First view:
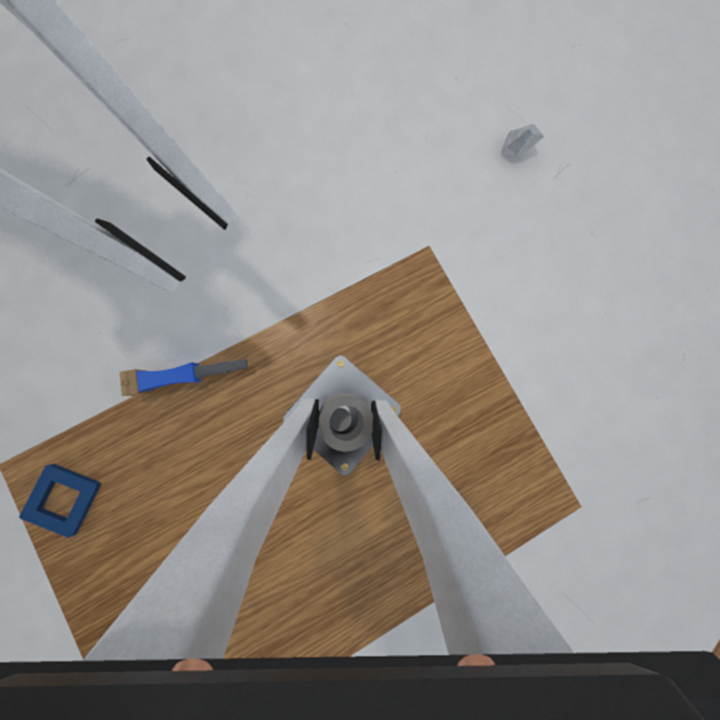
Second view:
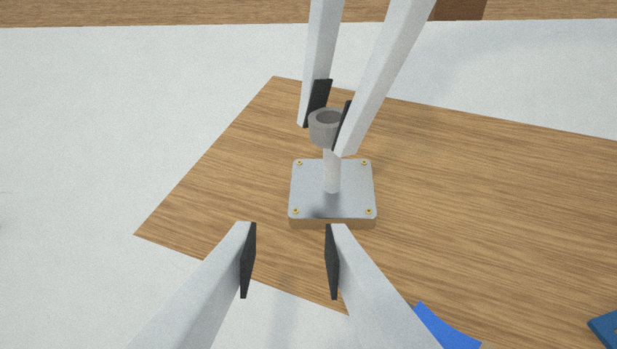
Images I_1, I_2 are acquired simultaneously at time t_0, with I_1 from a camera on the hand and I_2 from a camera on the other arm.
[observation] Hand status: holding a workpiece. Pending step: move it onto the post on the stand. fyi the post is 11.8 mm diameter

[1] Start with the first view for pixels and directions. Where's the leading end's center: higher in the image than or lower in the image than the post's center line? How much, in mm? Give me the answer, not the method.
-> 0.5 mm higher
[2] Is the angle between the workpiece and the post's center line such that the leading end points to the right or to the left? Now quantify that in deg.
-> 7° left
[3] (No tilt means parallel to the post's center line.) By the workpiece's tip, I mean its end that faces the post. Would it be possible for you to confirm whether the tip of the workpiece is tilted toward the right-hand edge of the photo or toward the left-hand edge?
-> It is tilted toward the left-hand edge.
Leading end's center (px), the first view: (343,418)
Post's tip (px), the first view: (340,419)
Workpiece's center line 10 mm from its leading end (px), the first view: (345,421)
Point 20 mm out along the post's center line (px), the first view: (339,423)
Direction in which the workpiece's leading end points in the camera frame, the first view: [-0.17, 0.05, 0.98]
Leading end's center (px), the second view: (330,137)
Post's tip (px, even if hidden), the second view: (332,140)
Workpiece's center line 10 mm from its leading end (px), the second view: (329,123)
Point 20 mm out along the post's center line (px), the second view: (332,114)
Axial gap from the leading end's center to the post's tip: 1.9 mm
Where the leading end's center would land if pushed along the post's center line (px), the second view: (330,139)
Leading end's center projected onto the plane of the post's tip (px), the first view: (343,418)
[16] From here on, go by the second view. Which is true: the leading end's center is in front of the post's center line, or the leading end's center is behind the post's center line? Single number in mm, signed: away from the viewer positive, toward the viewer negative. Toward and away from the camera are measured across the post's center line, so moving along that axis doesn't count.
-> 0.8
